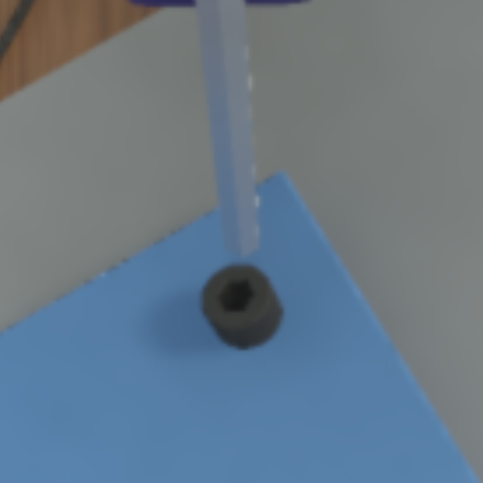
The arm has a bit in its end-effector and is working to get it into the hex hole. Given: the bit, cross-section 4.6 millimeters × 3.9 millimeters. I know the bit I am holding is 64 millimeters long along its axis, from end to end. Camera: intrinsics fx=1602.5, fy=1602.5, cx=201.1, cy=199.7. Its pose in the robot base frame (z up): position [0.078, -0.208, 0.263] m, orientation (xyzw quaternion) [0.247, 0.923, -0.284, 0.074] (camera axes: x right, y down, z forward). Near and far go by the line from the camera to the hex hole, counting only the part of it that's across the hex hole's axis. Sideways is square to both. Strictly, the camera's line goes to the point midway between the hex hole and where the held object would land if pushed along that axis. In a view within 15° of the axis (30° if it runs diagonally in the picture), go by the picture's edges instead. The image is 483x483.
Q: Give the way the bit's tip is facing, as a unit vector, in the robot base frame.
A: [0.14, -0.22, -0.97]

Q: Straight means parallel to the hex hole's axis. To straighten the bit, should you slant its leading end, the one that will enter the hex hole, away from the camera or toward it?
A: toward

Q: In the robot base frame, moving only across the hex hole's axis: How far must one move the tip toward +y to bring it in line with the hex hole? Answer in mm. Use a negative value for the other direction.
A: -9.6

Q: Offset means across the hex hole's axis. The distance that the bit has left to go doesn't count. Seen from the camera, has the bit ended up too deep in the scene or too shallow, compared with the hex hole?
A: Too shallow

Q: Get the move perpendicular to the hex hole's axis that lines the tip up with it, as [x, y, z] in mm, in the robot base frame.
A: [3.9, -9.6, 0.0]

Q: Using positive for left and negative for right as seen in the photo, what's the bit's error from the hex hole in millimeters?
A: -3.9 mm

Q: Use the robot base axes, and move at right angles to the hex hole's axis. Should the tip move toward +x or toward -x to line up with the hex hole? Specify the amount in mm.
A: +x, 3.9 mm
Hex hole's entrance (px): x=235, y=295
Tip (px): x=241, y=240
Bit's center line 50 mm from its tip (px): x=222, y=26
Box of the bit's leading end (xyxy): [223, 222, 258, 258]
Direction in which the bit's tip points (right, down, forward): [0.05, 0.39, 0.92]
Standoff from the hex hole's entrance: 26.1 mm
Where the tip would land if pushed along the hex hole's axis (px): x=293, y=336
